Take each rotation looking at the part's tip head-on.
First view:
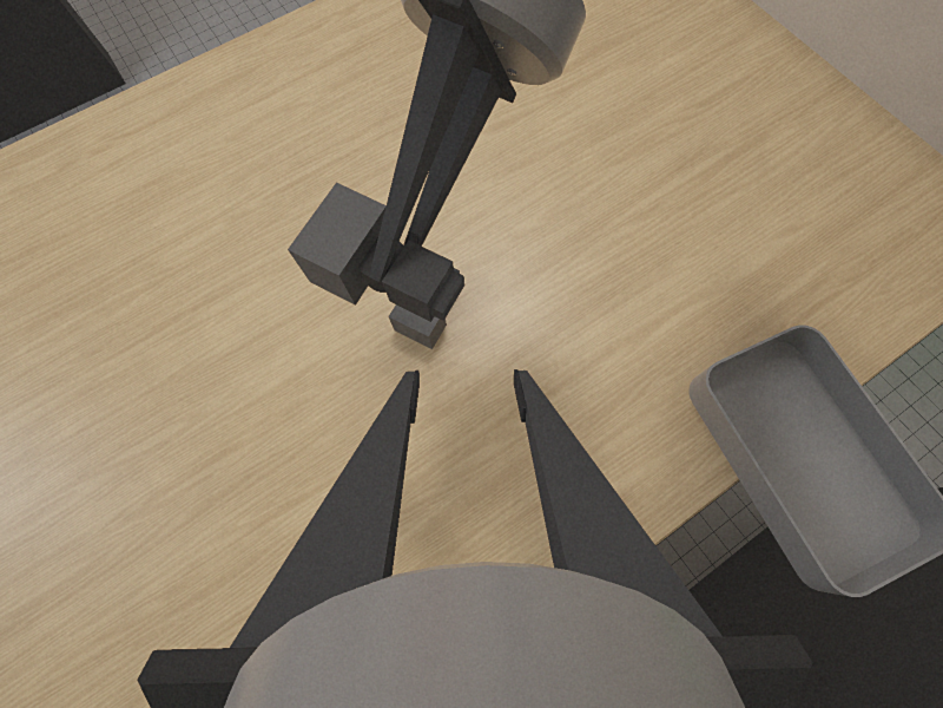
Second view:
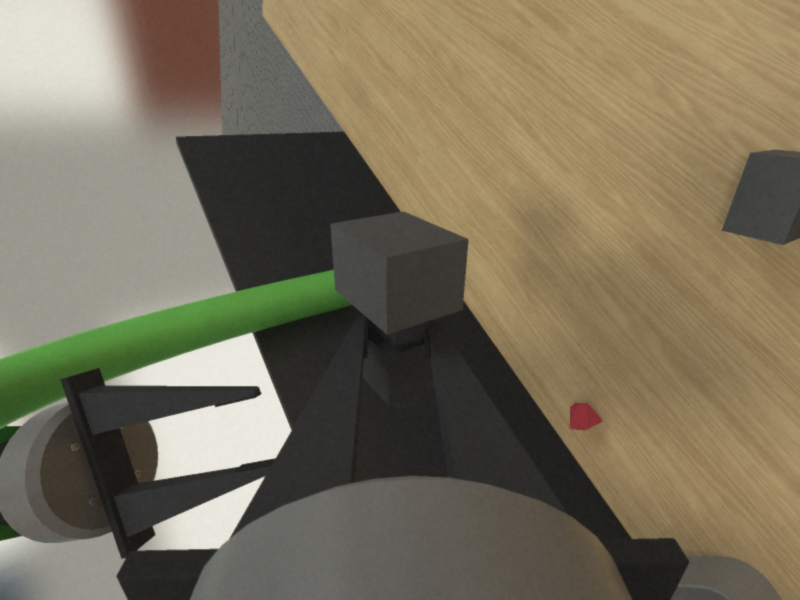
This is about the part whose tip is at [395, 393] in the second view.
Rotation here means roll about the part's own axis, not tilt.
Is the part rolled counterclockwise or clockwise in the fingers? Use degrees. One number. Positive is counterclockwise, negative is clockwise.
-31
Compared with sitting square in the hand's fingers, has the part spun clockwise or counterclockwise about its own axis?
Clockwise
